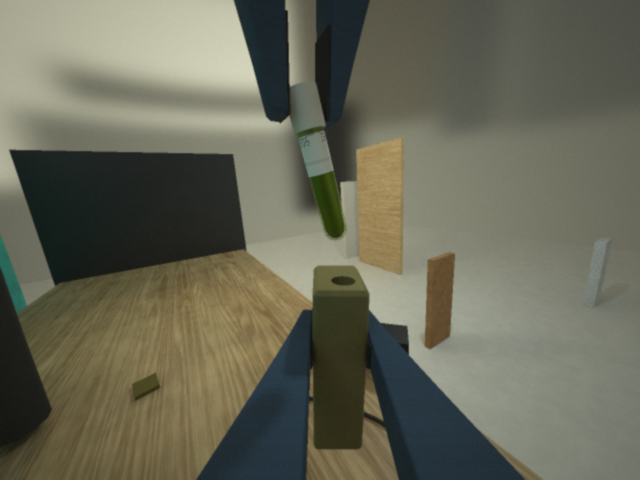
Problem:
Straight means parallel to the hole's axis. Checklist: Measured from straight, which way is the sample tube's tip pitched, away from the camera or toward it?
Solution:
The tip is pitched 9° away from the camera.

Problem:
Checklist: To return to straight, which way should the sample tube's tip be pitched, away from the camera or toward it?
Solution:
The tip should be pitched 9° toward the camera.

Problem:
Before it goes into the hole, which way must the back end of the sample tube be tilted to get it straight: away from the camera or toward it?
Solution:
The back end must be tilted 9° away from the camera.

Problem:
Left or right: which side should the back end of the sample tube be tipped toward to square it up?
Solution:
Right

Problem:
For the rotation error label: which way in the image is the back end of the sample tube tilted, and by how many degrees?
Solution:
Left, 14°

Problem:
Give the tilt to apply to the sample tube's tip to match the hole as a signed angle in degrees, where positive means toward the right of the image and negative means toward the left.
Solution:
-14°

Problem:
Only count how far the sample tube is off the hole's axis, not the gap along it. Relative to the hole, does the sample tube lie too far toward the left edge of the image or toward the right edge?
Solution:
It lies too far toward the left edge.

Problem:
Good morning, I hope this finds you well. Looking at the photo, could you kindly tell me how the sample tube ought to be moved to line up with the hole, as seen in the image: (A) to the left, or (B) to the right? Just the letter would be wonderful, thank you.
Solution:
B

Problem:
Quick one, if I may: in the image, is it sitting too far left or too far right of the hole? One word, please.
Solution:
left
